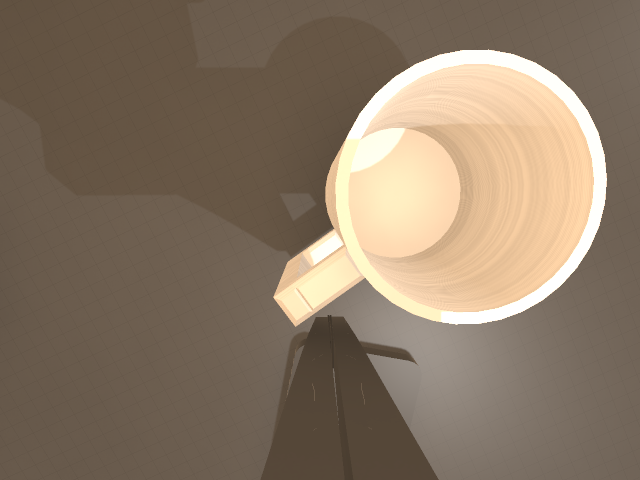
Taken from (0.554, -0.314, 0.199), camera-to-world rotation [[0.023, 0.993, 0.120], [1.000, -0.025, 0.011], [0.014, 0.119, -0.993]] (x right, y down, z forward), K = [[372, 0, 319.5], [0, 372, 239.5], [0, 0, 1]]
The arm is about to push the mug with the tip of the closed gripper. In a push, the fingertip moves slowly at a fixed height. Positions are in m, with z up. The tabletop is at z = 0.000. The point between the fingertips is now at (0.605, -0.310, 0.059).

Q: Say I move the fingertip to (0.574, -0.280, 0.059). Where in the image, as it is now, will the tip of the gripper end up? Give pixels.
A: (405, 247)

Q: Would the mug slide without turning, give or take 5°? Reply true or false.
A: false

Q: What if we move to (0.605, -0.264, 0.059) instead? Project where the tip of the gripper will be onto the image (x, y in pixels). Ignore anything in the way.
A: (446, 324)

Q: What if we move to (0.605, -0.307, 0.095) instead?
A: (344, 369)
